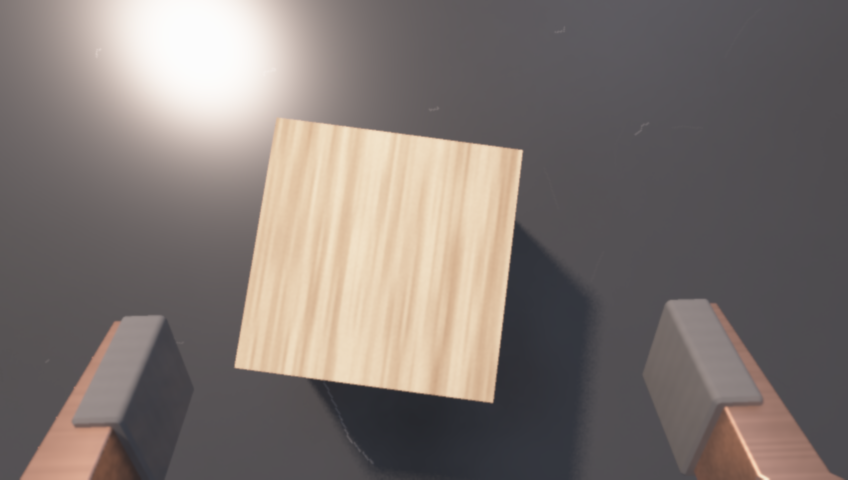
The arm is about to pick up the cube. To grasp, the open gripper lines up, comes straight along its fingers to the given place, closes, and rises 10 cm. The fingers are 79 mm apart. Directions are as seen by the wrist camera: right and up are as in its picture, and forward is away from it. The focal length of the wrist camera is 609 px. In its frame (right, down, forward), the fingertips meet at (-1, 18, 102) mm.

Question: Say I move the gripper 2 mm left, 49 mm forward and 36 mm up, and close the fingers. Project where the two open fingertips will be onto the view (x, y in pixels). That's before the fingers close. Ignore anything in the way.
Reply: (252, 172) and (570, 164)

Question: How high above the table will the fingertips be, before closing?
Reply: 57 mm

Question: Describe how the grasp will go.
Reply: It's held firmly, and lifts cleanly.

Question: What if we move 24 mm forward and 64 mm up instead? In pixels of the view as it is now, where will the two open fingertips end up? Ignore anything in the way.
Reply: (227, 21) and (609, 12)

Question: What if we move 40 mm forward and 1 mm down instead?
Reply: (249, 328) and (588, 318)

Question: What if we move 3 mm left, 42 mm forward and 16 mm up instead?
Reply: (240, 252) and (574, 242)

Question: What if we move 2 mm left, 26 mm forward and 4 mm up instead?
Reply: (219, 313) and (594, 301)

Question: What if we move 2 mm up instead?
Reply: (182, 344) and (652, 330)

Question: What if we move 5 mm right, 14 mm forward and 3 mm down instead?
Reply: (238, 358) and (652, 345)

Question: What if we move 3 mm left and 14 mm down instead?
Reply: (166, 438) and (637, 423)
